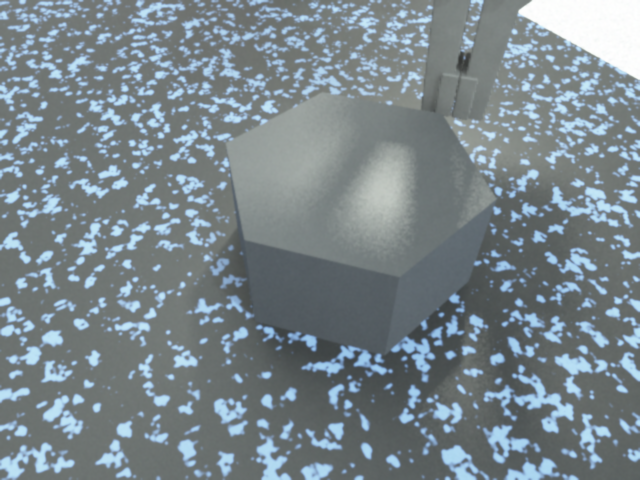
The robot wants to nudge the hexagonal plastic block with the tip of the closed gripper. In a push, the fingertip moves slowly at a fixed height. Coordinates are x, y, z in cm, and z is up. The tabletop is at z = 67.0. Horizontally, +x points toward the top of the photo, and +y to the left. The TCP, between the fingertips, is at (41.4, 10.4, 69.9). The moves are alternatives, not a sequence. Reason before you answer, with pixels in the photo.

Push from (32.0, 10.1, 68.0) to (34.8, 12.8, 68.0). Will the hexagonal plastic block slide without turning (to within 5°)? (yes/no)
Center of mass: (351, 214)
Path: (503, 346) to (401, 270)
Looking along the push, its line passes 0.1 cm right of the center of mass.
That leaves almost no lever to turn it.
Answer: yes

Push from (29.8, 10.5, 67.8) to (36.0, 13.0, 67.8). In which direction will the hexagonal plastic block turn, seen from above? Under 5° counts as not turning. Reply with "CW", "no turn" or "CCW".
Center of mass: (351, 214)
Path: (501, 421) to (390, 247)
Looking along the push, its line passes 1.2 cm right of the center of mass.
Pushing on the right turns it counterclockwise.
Answer: CCW

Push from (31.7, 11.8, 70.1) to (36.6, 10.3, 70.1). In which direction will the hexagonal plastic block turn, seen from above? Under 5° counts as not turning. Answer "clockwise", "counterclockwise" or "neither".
Center of mass: (351, 214)
Path: (461, 313) to (481, 185)
Looking along the push, its line passes 3.9 cm right of the center of mass.
Pushing on the right turns it counterclockwise.
Answer: counterclockwise

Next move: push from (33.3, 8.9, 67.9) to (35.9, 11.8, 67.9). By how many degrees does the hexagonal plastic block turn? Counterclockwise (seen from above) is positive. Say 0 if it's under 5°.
Center of mass: (351, 214)
Path: (529, 312) to (425, 248)
Looking along the push, its line passes 1.3 cm right of the center of mass.
Pushing on the right turns it counterclockwise.
Answer: 17

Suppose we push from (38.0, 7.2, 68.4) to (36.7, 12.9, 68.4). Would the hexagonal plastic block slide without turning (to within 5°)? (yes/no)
Center of mass: (351, 214)
Path: (547, 194) to (393, 219)
The line of the push goes through the center of mass.
That leaves almost no lever to turn it.
Answer: yes
